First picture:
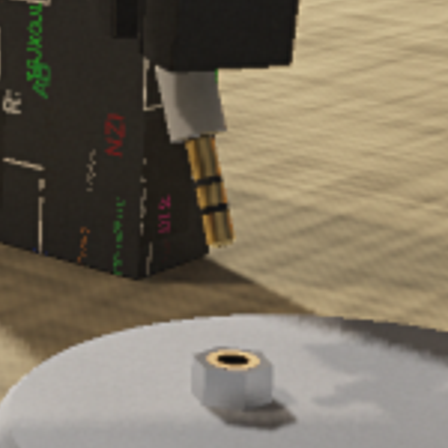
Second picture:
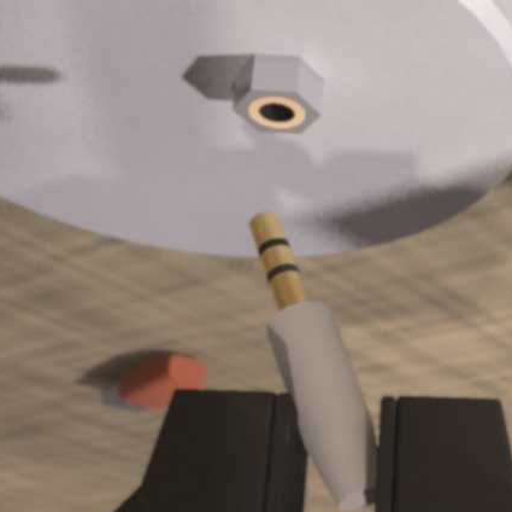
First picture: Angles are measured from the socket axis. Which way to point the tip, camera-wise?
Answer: Away from the camera.
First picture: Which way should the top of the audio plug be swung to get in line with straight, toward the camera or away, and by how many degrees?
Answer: Toward the camera, 18°
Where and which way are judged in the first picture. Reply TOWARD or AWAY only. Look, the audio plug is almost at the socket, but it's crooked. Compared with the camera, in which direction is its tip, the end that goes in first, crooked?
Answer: TOWARD
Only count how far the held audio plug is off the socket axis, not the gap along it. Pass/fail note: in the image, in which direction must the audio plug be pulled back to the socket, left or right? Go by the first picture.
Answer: Right
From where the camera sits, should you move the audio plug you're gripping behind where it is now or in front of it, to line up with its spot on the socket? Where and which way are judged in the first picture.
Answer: Behind
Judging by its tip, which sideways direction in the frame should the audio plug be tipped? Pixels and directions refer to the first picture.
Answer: Left
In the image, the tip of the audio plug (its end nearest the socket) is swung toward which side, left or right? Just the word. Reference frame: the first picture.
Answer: right
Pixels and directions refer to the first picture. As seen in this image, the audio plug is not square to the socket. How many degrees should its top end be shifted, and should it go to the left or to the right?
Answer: 15 degrees, to the right
